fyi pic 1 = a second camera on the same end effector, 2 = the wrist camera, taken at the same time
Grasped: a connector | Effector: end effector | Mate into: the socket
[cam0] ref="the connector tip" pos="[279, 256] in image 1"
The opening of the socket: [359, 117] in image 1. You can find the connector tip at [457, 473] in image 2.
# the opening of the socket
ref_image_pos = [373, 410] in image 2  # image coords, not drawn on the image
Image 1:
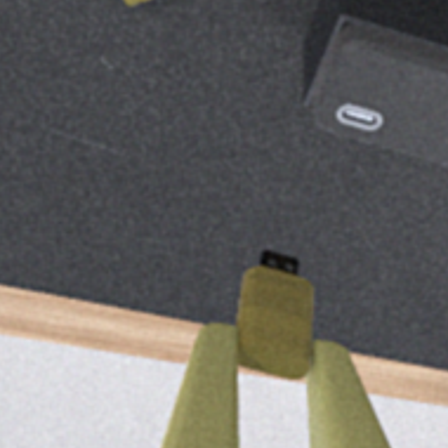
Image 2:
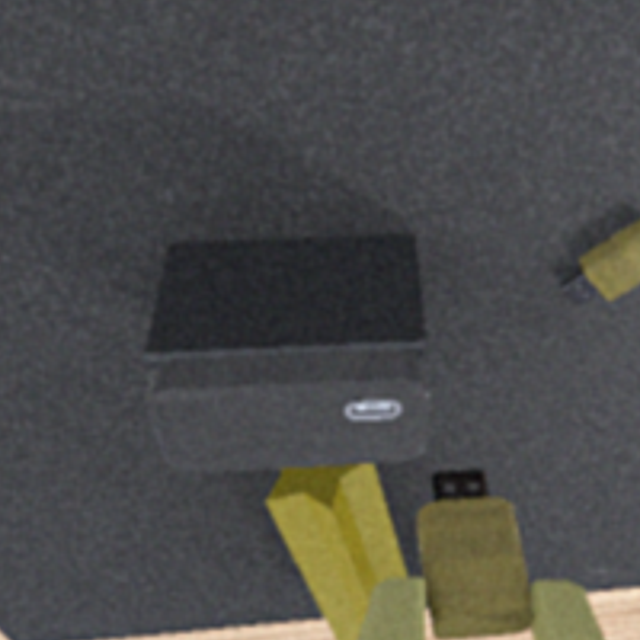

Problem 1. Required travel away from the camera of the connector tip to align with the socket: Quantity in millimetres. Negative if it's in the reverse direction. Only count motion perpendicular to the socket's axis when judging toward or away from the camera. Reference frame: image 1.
-13.5
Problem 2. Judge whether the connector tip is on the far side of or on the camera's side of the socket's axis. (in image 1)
Far side
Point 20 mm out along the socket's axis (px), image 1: [367, 171]
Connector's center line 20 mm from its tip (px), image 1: [273, 340]
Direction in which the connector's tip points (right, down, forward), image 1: [0.09, -0.55, 0.83]
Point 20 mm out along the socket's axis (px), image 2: [377, 495]
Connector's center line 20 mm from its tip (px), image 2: [477, 594]
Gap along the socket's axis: 30.5 mm
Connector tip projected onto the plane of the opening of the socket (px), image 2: [439, 334]
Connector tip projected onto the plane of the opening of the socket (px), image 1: [284, 165]
